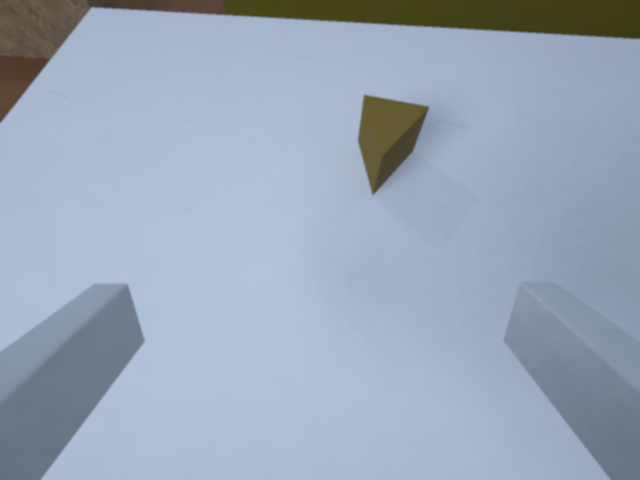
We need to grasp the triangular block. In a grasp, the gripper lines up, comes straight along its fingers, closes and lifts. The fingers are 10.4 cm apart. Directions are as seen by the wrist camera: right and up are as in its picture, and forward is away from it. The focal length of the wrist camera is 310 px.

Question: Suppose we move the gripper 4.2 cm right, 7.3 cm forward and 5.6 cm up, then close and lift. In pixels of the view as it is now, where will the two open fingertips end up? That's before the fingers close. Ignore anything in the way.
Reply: (302, 171) and (505, 169)

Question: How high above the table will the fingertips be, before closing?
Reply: 3.6 cm

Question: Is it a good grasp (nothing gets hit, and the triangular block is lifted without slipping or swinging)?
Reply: No

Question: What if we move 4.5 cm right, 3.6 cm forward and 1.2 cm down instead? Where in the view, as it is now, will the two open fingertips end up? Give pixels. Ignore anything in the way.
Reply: (305, 323) and (570, 323)

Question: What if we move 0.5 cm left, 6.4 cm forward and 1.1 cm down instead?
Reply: (203, 305) and (418, 305)
